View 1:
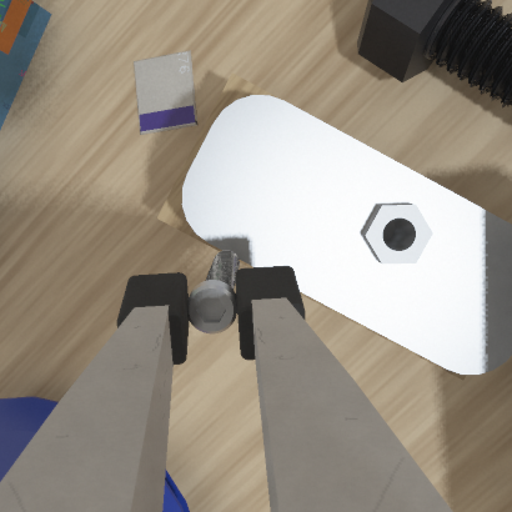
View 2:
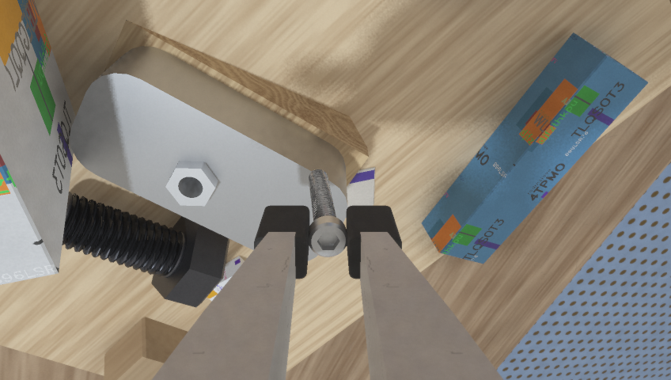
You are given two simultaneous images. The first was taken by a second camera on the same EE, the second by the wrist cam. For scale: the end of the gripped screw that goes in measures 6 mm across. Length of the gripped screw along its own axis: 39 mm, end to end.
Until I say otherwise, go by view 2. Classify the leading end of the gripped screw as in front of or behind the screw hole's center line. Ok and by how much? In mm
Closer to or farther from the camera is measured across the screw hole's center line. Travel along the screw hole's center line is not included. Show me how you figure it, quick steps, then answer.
Tip at (318, 177), screw hole at (190, 187)
Gap along the axis ≈ 0.5 mm
Pushed straight in, it lands at (318, 176)
Its miss has a component of 39.4 px toward the viewer
Scale that way ≈ 2.86 px/mm
Offset = 39.4 / 2.86 = 13.8 mm
Final answer: 13.8 mm in front
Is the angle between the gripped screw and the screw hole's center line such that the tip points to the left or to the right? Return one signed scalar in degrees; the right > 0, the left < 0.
-3
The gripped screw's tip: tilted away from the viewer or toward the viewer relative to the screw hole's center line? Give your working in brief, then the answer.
Tip at (318, 177)
30 mm back along its center line: (325, 223)
If it were straight, that would be at (316, 235)
The difference has a component of 13.4 px toward the viewer
At about 3.35 px/mm, that's 13.4 / 3.35 = 4.0 mm
Its back end leans asin(4.0 / 30) = 8° that way, so its tip points away from the viewer
Final answer: away
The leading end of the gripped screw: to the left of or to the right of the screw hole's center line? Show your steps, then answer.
Tip at (318, 177), screw hole at (190, 187)
Gap along the axis ≈ 0.5 mm
Pushed straight in, it lands at (318, 176)
Its miss has a component of 121.7 px to the right
Scale that way ≈ 3.35 px/mm
Offset = 121.7 / 3.35 = 36.3 mm
Final answer: right
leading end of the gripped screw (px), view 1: (226, 262)
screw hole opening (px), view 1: (399, 234)
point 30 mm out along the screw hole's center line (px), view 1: (431, 245)
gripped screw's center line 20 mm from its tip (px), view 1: (219, 284)
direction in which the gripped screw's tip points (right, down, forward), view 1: [0.08, -0.26, 0.96]
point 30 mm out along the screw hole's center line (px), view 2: (164, 246)
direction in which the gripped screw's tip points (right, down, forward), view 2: [-0.08, -0.40, 0.91]
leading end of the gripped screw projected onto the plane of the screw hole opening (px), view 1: (226, 262)
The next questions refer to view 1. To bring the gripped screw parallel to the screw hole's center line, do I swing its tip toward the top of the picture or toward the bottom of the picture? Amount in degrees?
7° down
